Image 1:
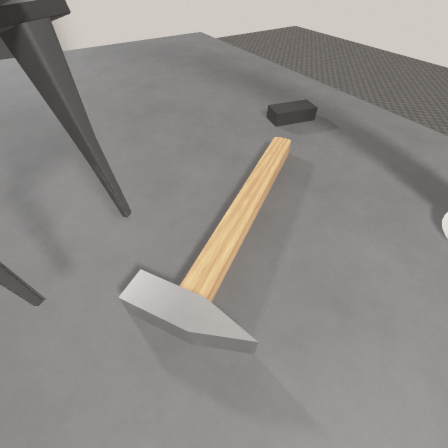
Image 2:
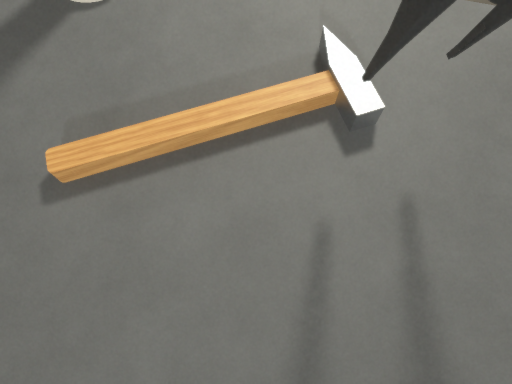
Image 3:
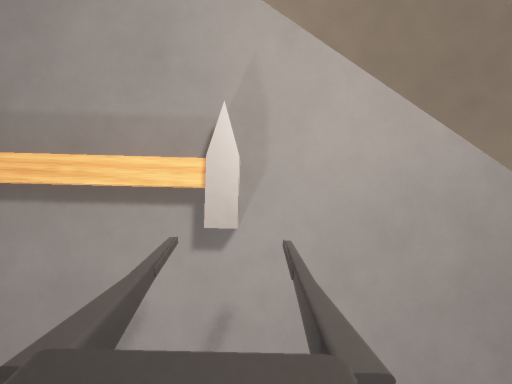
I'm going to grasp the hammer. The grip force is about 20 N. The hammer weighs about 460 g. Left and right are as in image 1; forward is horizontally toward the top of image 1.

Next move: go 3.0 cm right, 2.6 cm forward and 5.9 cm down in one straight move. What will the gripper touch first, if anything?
The hammer
